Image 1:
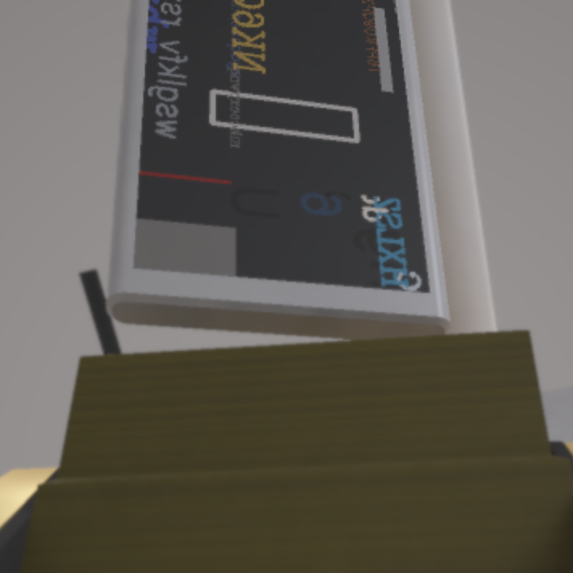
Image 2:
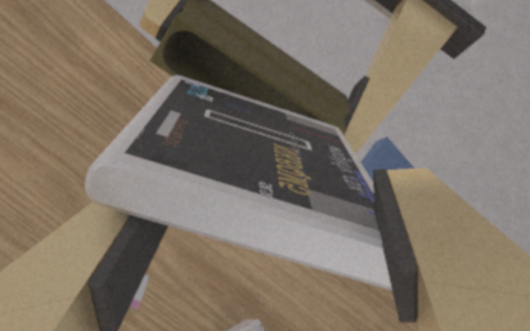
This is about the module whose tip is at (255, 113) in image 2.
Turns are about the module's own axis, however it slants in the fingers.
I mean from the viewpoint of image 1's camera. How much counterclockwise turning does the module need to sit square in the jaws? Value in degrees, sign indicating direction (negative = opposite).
-22.9

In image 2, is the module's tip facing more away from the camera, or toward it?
Away

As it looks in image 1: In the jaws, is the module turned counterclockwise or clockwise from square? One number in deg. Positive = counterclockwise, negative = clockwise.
22.9
